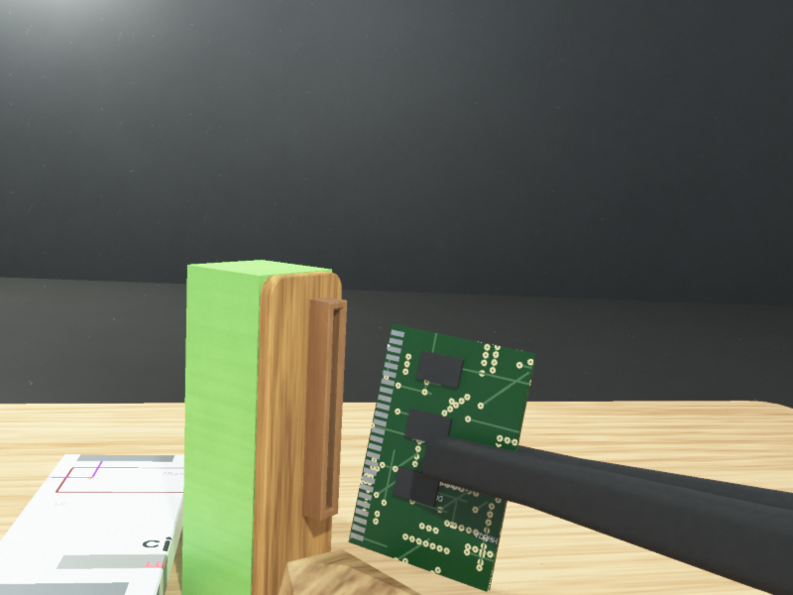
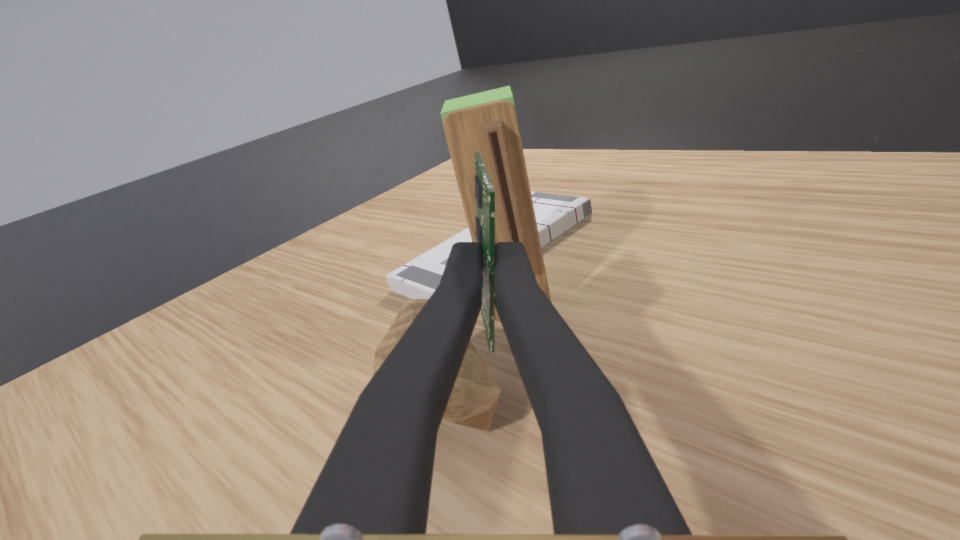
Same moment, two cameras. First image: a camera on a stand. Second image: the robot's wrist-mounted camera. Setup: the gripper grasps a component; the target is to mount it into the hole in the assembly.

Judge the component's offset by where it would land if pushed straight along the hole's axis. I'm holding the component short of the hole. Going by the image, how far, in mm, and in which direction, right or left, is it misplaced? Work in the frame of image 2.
11.6 mm, left
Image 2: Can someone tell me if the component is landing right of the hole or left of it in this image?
It's landing left of it.
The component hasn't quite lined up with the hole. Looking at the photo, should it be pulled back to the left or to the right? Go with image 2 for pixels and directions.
It should be pulled back to the right.
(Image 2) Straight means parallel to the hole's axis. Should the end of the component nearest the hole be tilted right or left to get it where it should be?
right
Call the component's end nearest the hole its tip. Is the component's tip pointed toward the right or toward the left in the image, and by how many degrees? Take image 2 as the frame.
Toward the left, 7°
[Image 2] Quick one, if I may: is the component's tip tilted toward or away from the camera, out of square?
Toward
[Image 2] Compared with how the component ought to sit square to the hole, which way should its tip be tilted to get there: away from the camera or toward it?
Away from the camera
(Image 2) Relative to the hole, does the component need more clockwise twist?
No.
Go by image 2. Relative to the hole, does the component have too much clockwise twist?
Yes.
